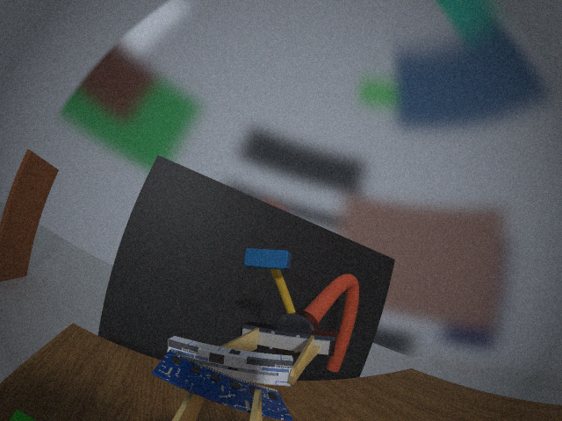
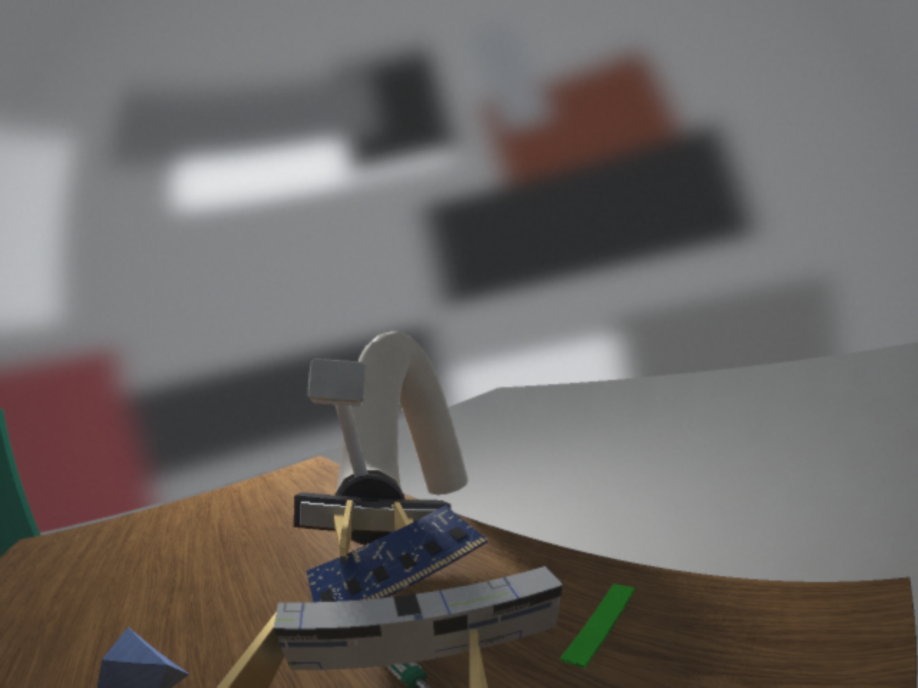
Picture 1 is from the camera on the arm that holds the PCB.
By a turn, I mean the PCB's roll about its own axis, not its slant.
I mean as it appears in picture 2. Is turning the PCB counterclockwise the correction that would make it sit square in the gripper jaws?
no
